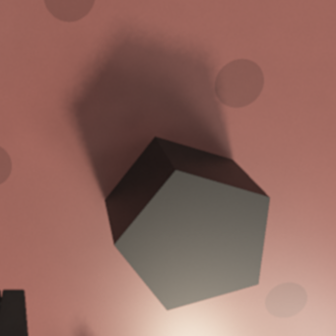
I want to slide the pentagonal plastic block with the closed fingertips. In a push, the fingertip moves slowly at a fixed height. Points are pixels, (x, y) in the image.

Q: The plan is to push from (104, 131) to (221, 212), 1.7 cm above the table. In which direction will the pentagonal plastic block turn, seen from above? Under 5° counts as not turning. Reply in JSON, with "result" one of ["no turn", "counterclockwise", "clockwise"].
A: {"result": "clockwise"}
